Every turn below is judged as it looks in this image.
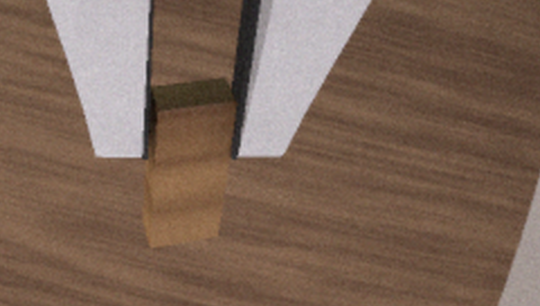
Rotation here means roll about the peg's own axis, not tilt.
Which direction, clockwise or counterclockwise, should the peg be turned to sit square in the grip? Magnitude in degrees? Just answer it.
11 deg clockwise
